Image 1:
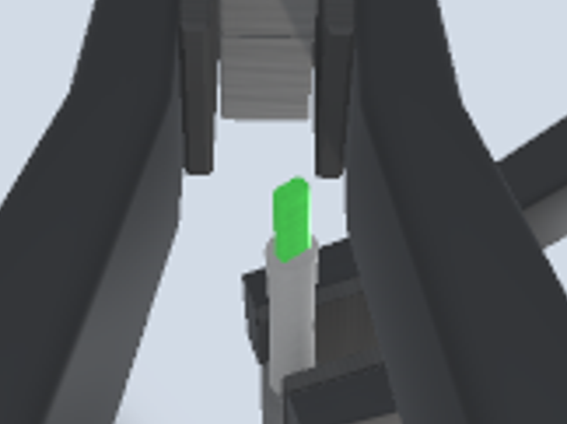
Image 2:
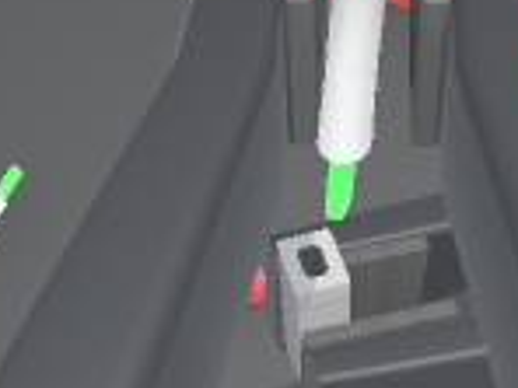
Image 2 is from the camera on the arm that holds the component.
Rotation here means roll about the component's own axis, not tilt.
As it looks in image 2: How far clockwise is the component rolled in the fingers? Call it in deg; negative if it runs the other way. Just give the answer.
+18

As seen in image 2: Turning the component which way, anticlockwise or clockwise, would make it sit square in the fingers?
anticlockwise

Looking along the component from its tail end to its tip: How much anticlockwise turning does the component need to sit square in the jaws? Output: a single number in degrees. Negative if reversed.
+18

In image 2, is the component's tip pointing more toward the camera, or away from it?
away
